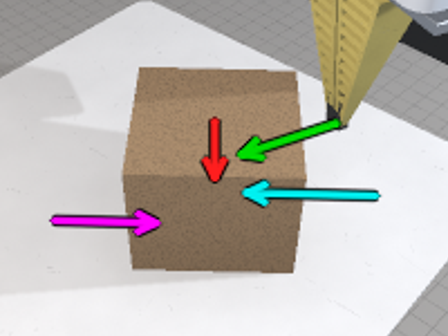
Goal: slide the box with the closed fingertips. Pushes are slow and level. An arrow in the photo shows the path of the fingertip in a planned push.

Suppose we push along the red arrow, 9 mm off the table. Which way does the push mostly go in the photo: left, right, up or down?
down

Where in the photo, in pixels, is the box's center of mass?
(215, 168)

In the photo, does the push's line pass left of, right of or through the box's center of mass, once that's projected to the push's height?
Through it

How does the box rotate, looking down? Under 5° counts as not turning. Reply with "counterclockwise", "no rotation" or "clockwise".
no rotation
